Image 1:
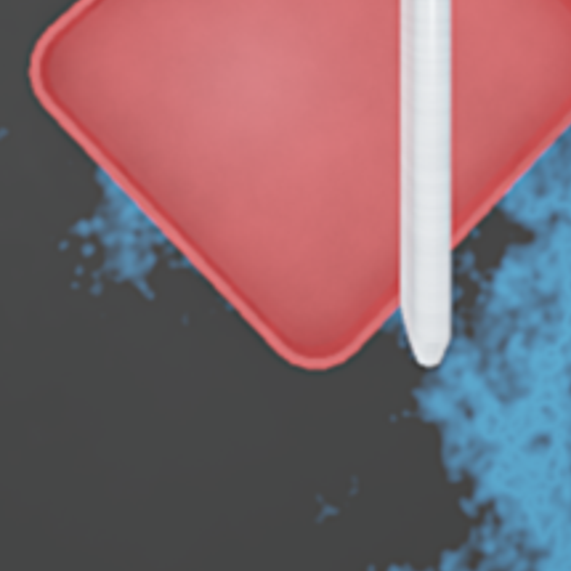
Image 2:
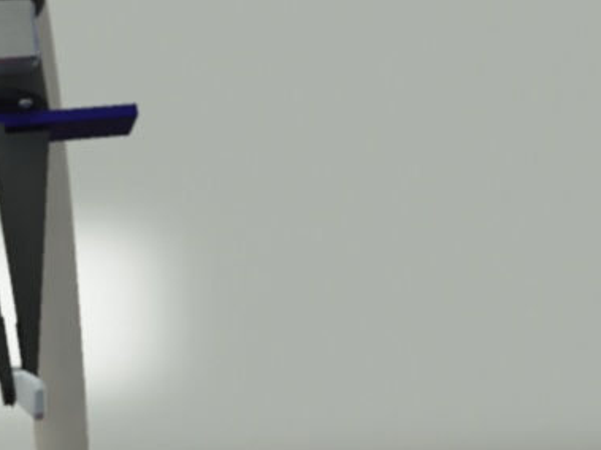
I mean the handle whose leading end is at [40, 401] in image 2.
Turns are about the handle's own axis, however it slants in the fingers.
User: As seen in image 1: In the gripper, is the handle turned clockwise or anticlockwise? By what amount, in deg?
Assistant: Anticlockwise, 6.9°

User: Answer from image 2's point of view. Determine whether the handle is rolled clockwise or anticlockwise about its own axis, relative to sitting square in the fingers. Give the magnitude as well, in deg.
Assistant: Clockwise, 6.9°
